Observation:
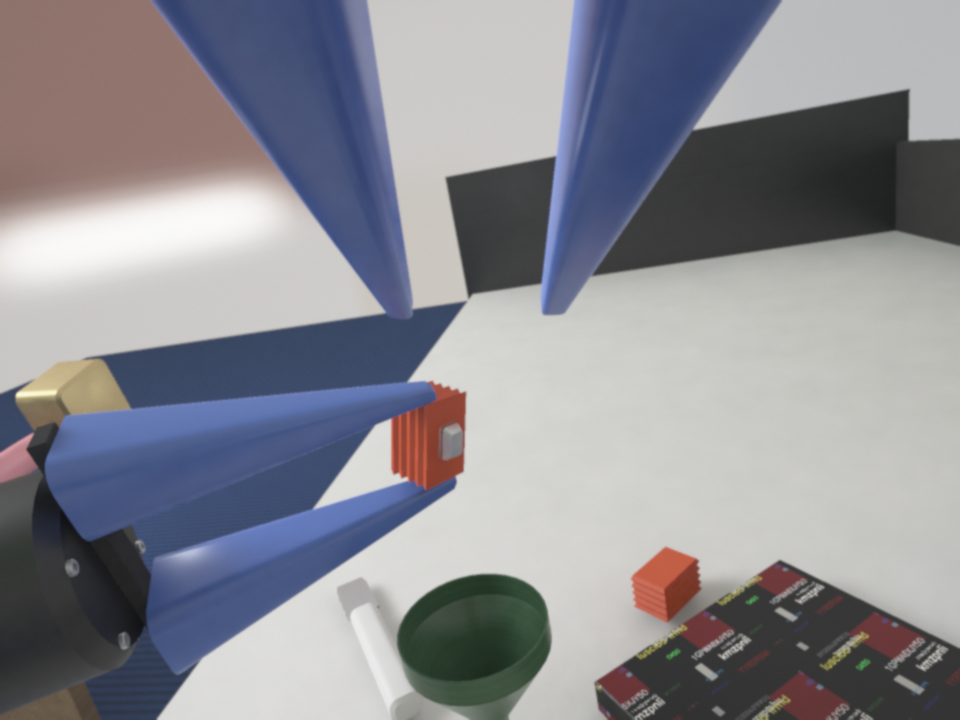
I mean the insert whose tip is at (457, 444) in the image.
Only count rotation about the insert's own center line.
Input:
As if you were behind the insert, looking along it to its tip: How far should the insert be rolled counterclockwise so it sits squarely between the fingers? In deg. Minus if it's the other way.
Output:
-18
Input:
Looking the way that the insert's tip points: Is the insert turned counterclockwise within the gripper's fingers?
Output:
yes
